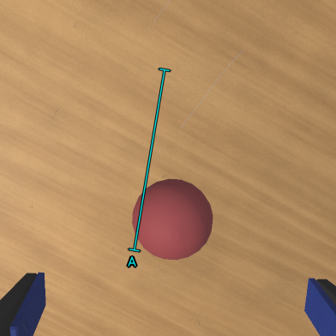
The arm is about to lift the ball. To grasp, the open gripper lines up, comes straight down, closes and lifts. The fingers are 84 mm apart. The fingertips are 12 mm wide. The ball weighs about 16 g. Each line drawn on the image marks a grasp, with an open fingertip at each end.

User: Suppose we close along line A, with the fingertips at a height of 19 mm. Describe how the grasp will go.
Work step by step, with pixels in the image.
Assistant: Open fingertips: (134, 250) and (164, 69)
Way in: clear.
The fingers overlap it by 16 mm from their tips.
They only catch its edge, so the first finger pushes it aside.
Answer: A finger catches its edge, and pushes it aside.
